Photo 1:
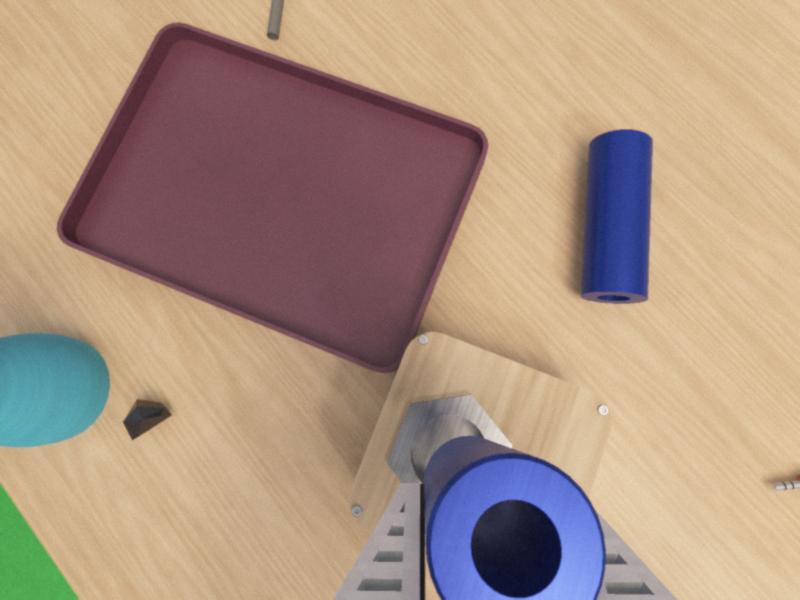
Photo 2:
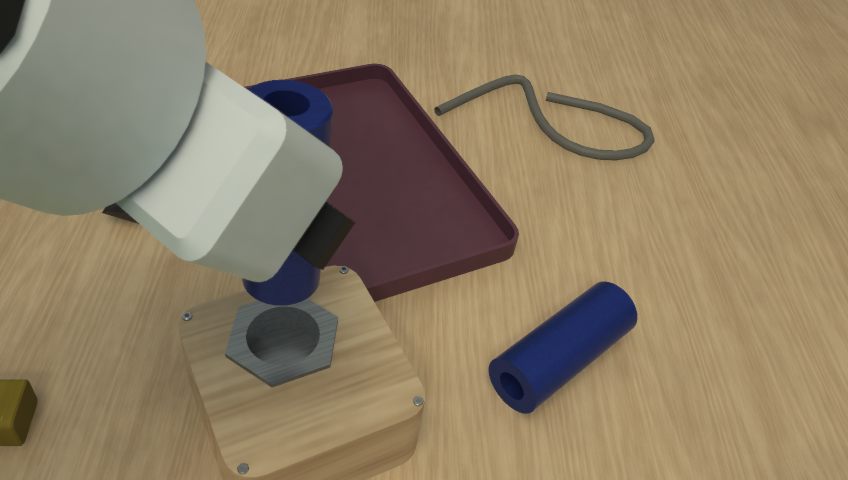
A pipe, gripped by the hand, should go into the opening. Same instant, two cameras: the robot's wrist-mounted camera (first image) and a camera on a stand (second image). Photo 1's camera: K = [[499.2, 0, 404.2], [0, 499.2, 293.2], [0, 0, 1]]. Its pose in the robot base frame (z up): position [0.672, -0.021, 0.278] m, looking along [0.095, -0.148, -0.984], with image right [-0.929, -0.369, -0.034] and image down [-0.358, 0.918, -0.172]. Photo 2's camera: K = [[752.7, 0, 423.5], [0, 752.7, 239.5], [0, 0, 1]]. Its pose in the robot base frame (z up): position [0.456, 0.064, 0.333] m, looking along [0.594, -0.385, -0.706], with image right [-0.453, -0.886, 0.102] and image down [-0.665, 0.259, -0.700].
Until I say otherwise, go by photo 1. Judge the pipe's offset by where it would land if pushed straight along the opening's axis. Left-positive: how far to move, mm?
4.3 mm
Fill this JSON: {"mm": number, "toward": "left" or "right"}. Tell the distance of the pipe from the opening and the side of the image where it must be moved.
{"mm": 4.3, "toward": "left"}
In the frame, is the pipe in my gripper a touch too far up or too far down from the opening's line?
down
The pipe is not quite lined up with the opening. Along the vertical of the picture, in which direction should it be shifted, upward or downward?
Upward
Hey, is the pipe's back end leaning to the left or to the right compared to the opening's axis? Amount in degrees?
0 degrees
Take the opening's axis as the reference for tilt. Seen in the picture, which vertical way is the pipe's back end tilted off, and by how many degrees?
Up, 4°
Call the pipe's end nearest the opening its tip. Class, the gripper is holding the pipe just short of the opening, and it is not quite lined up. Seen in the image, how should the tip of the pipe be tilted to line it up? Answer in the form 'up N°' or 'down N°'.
up 4°
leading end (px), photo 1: [470, 484]
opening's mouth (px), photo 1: [449, 454]
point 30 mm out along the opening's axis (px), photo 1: [454, 467]
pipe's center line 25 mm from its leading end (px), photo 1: [479, 496]
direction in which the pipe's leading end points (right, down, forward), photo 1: [0.03, 0.24, 0.97]
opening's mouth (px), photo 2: [283, 334]
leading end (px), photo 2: [281, 277]
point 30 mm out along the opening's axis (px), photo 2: [281, 289]
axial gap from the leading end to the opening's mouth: 43.4 mm
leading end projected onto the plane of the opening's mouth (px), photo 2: [284, 344]
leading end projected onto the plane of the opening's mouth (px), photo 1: [460, 462]
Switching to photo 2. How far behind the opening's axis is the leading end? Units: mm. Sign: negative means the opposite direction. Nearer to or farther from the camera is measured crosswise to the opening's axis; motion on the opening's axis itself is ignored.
-5.2
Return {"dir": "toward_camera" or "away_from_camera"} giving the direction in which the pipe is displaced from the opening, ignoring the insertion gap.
{"dir": "toward_camera"}
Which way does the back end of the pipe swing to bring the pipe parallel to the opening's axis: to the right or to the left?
left
